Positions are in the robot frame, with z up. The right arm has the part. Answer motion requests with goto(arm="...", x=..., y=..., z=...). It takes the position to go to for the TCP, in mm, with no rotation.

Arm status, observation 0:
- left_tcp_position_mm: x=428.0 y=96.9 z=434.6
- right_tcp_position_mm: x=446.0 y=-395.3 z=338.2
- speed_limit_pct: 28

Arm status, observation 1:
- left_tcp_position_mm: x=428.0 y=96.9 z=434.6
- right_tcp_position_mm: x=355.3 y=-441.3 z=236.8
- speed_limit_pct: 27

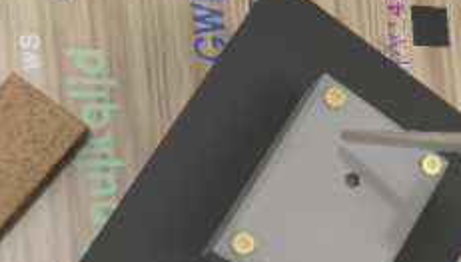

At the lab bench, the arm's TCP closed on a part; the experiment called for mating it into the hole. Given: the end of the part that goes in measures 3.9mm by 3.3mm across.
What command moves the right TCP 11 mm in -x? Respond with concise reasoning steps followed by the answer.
Now at x=355.3 y=-441.3 z=236.8
Move by x=-11.0 y=0.0 z=0.0
x: 355.3 - 11.0 = 344.3
y: -441.3 + 0.0 = -441.3
z: 236.8 + 0.0 = 236.8
So: goto(arm="right", x=344.3, y=-441.3, z=236.8)
